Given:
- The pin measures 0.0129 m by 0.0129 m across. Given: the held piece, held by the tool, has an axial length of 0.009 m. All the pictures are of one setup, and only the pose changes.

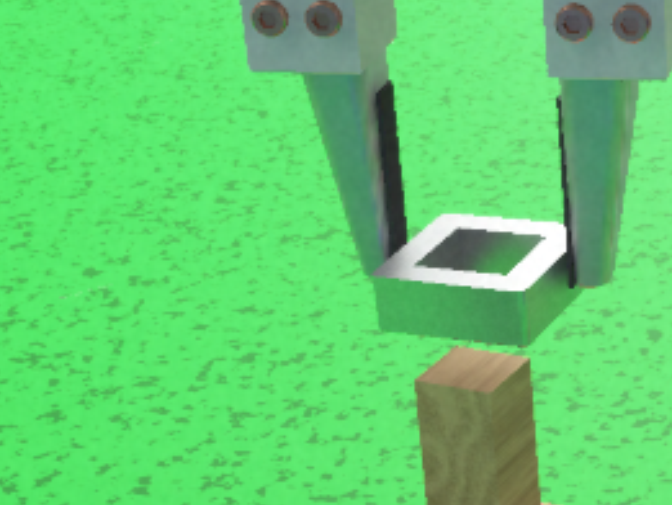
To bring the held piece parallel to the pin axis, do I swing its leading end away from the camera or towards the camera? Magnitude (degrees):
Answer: 0°
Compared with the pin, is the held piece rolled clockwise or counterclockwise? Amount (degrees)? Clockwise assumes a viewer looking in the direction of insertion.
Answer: counterclockwise, 3°
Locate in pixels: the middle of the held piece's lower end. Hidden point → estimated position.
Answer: (487, 306)
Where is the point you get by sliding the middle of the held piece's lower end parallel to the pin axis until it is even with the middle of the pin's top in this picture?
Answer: (490, 353)

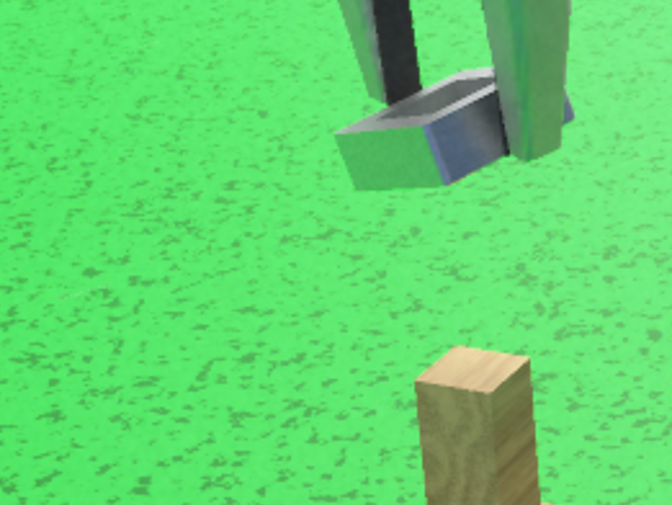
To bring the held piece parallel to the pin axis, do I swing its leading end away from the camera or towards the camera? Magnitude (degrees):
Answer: away, 9°
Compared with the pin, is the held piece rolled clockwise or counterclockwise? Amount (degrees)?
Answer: clockwise, 23°
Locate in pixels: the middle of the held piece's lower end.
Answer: (465, 155)
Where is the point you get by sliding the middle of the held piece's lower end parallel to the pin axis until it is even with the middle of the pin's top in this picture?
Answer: (483, 370)

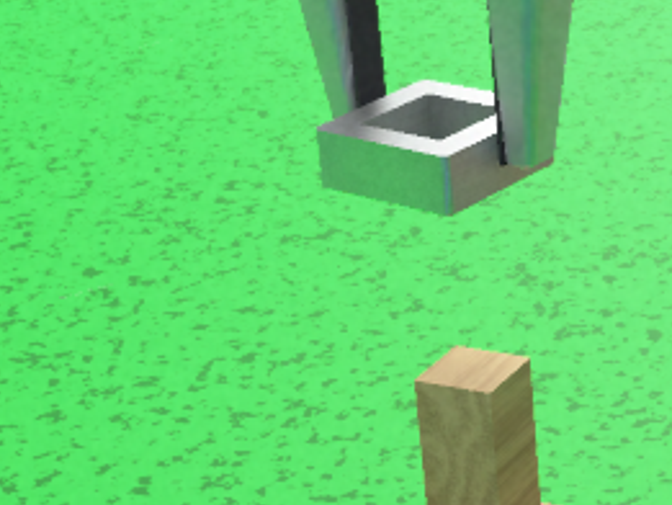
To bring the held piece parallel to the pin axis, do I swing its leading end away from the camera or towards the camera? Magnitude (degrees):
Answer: 0°
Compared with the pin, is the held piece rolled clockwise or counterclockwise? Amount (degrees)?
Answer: clockwise, 10°
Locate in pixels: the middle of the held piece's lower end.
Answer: (439, 175)
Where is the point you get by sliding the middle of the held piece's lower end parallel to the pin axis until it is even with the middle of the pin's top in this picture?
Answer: (455, 359)

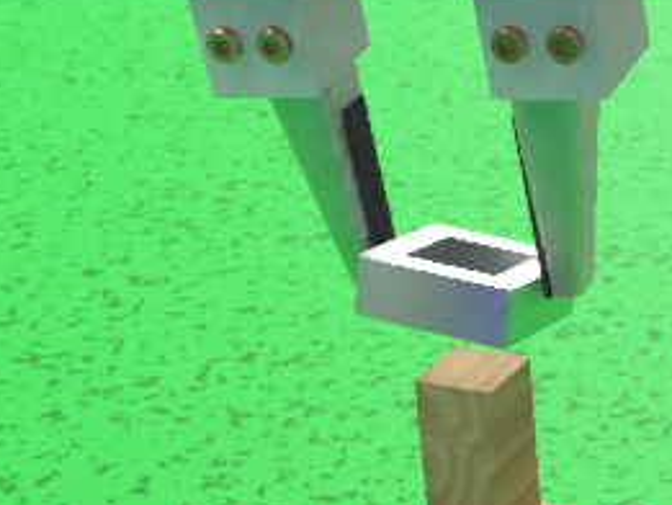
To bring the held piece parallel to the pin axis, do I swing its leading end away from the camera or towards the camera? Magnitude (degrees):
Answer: away, 7°
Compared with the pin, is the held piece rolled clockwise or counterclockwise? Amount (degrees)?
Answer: counterclockwise, 2°
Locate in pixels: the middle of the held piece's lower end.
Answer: (465, 314)
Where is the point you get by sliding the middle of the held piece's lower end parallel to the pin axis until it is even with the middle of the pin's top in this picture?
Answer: (470, 368)

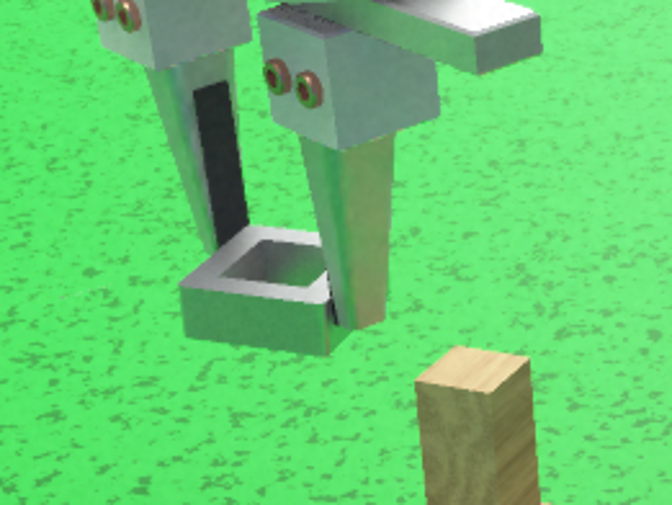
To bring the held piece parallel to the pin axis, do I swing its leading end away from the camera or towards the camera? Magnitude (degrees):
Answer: towards, 1°
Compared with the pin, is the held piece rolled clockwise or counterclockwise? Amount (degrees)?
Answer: counterclockwise, 7°
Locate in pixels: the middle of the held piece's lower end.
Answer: (289, 315)
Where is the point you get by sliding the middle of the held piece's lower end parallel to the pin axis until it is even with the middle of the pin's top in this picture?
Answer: (290, 327)
